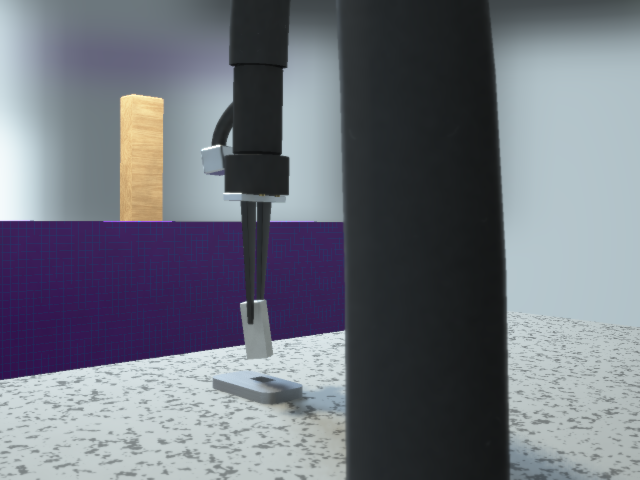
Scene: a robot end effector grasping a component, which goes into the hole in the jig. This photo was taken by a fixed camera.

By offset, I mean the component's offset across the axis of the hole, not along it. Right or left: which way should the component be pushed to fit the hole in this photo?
It should be pushed to the right.
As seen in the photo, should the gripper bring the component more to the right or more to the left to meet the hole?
It should bring it more to the right.
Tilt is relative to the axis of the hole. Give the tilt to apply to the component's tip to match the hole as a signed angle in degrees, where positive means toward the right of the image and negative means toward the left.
-8°
